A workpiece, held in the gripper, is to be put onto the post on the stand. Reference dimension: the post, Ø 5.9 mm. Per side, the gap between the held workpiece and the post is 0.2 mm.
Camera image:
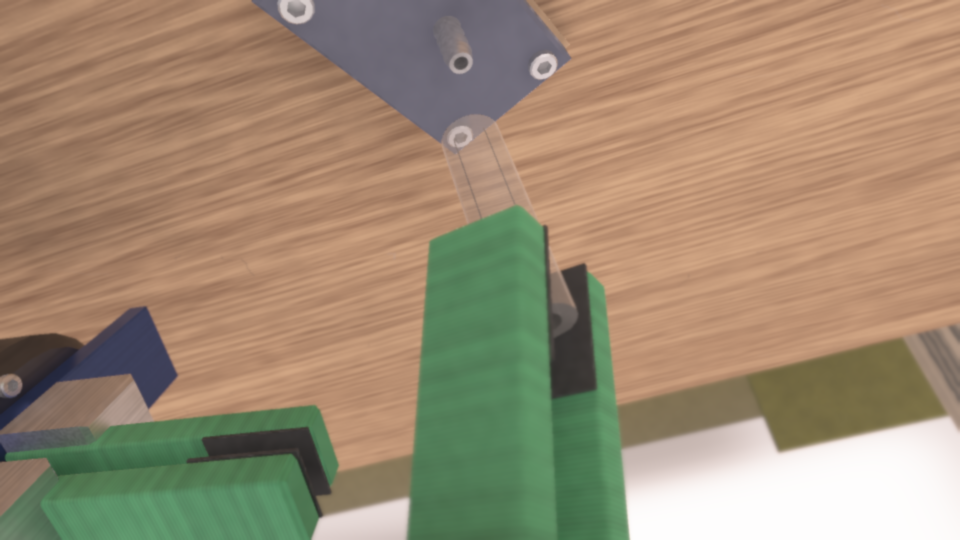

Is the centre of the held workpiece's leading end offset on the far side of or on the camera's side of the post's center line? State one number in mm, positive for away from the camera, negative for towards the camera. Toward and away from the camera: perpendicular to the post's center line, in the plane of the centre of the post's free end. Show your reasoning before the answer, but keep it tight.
Leading end at [470, 137], post at [461, 63]
Gap along the axis ≈ 15.1 mm
Pushed straight on, it lands at [451, 89]
Its miss has a component of 20.5 px away from the camera
Scale that way ≈ 4.21 px/mm
Offset = 20.5 / 4.21 = 4.9 mm
So: 4.9
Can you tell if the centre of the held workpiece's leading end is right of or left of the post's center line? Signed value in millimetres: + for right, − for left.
-3.6
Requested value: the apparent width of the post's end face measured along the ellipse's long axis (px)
24
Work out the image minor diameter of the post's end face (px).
20
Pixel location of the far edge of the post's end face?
[464, 72]
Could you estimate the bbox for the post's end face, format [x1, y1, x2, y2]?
[449, 52, 472, 73]
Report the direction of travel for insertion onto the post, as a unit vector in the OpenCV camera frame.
[-0.26, -0.78, 0.58]
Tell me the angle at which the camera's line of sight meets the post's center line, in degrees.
36
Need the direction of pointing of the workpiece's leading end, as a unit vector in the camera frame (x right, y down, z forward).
[-0.26, -0.78, 0.58]
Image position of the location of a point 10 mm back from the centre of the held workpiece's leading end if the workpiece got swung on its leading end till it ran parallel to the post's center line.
[484, 174]
